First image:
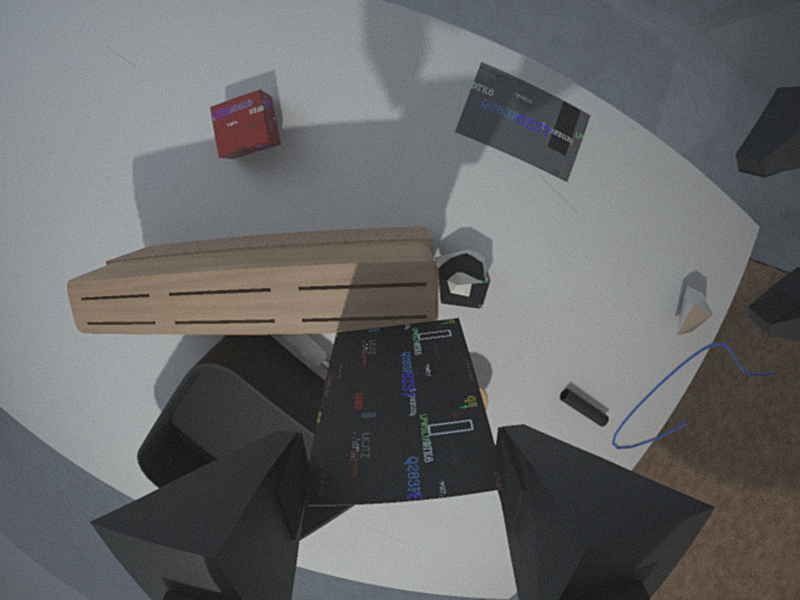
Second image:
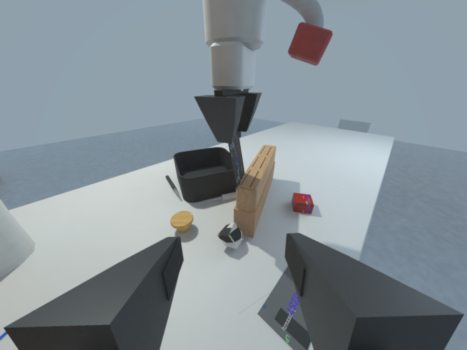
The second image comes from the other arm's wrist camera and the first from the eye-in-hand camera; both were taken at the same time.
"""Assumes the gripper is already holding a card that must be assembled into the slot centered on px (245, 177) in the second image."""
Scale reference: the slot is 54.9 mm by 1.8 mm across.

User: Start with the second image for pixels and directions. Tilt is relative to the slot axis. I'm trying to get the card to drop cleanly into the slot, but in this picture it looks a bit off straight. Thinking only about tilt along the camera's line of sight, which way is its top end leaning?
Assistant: Away from the camera
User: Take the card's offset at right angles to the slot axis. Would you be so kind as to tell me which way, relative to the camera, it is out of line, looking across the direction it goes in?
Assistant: Toward the camera
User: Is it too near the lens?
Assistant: Yes
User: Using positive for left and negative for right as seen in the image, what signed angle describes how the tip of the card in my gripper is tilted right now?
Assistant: -10°
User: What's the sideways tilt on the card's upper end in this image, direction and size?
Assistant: Left, 10°
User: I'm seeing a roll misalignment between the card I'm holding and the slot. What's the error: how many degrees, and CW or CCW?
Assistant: 6° CCW
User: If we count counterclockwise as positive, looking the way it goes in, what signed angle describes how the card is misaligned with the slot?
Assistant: 6°
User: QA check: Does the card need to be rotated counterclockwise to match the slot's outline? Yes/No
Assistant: No
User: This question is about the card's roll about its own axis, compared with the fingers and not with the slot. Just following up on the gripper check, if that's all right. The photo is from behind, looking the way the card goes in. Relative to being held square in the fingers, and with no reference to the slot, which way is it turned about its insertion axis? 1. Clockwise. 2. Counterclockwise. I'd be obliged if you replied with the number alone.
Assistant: 2
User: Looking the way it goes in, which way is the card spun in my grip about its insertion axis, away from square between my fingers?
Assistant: Counterclockwise
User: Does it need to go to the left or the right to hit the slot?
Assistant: right
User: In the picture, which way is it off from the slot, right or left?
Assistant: left
